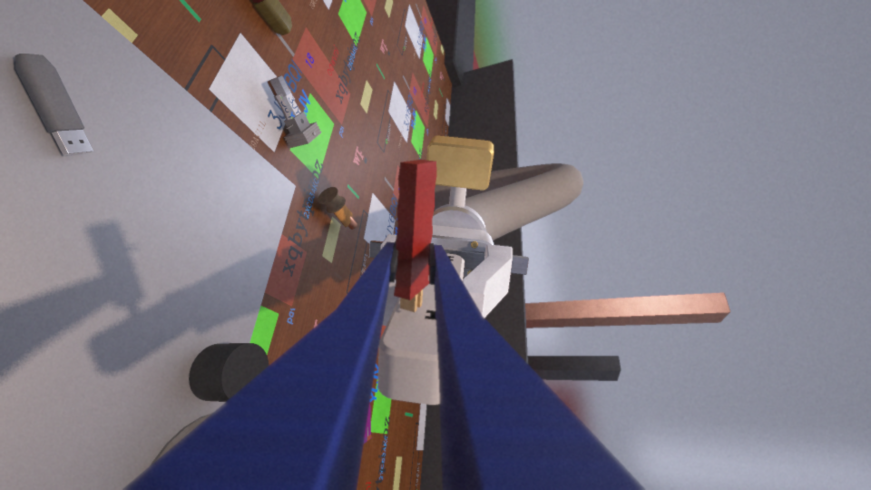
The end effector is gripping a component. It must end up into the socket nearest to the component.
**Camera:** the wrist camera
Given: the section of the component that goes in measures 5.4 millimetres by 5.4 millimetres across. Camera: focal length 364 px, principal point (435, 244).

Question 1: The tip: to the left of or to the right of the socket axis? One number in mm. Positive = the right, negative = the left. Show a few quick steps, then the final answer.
Tip at (411, 307), socket at (434, 315)
Gap along the axis ≈ 1.9 mm
Pushed straight in, it lands at (410, 312)
Its miss has a component of 23.9 px to the left
Scale that way ≈ 3.01 px/mm
Offset = 23.9 / 3.01 = 7.9 mm
Final answer: -7.9

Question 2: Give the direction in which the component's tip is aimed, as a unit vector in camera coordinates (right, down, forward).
[-0.07, 0.94, 0.32]

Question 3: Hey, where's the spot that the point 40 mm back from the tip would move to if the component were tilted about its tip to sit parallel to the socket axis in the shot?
(418, 187)

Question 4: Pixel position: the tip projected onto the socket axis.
(434, 310)
